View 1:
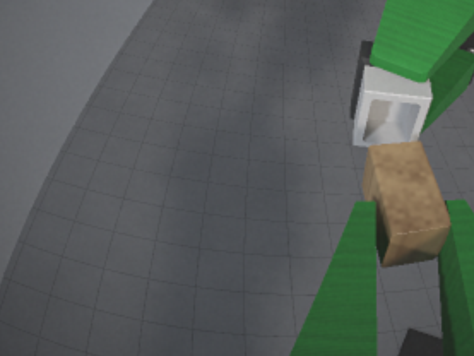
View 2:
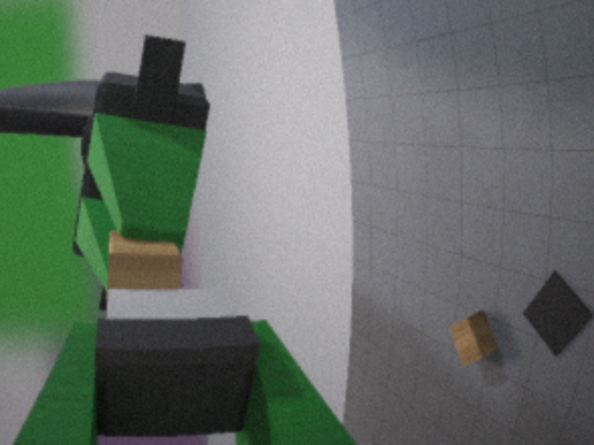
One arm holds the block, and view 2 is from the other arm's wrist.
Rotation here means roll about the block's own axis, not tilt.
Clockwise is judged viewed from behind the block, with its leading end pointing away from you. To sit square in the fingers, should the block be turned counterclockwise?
yes
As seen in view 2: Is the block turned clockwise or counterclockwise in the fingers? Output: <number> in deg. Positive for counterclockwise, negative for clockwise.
+6
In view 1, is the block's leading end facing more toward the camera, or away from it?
away
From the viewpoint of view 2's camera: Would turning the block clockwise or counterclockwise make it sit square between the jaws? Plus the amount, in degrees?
clockwise, 6°
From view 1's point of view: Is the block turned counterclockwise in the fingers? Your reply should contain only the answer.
no
